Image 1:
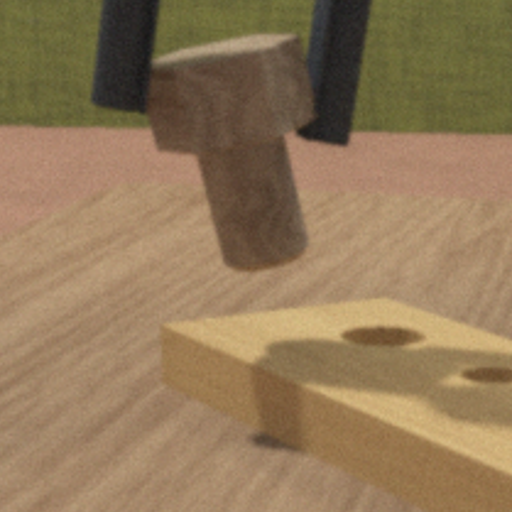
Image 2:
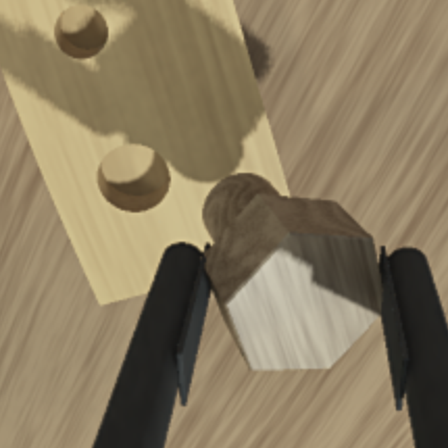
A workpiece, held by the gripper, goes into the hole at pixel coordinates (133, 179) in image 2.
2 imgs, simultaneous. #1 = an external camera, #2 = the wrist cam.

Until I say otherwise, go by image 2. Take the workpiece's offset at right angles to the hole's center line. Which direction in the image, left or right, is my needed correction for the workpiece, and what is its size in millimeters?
Left, 30.6 mm
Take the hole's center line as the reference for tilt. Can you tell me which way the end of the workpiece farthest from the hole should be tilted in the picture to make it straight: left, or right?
Left
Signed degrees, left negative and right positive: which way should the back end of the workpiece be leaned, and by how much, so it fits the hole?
-13°
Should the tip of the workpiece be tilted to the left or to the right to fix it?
The tip should be tilted to the right.
